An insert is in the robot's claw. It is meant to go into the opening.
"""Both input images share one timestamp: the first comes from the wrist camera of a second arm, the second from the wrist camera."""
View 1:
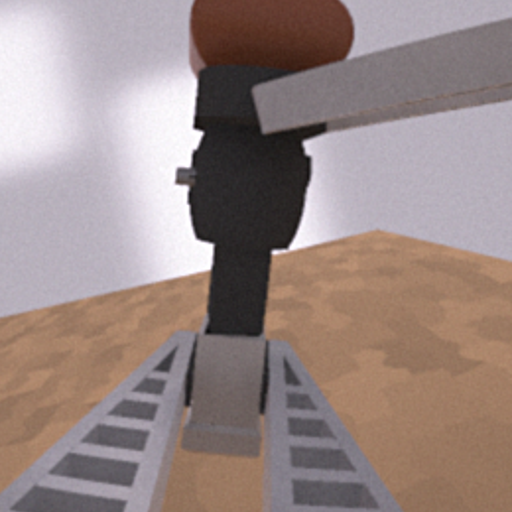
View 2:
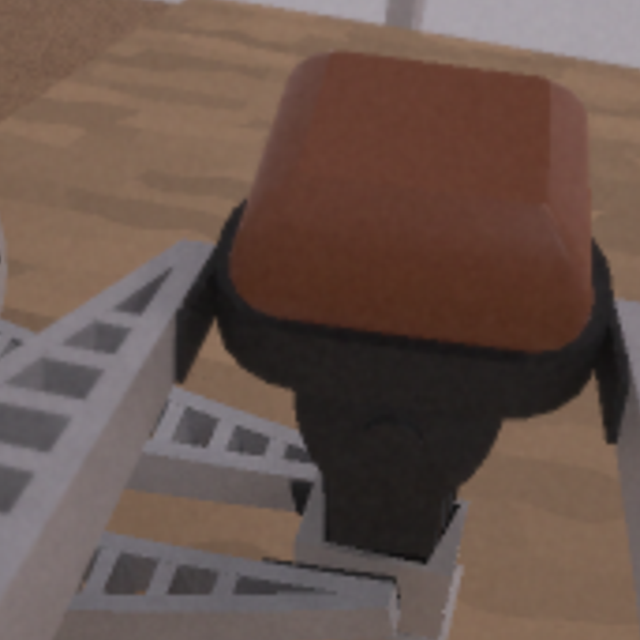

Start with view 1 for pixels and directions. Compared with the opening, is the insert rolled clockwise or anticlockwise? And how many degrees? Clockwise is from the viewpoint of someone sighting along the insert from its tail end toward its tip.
6° anticlockwise

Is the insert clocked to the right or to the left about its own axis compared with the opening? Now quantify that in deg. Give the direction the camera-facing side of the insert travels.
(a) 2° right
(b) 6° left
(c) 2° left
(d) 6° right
d
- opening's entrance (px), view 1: x=233, y=326
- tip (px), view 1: x=233, y=325
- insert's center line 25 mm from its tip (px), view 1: x=244, y=225
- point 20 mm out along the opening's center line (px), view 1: x=241, y=246
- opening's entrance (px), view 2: x=383, y=521
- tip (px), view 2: x=384, y=520
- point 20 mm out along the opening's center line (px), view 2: x=393, y=448
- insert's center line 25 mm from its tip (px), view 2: x=395, y=428
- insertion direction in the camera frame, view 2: [-0.09, 0.81, 0.58]
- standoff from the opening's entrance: 0 mm
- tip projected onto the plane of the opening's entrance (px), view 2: x=384, y=521
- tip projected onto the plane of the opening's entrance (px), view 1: x=233, y=326
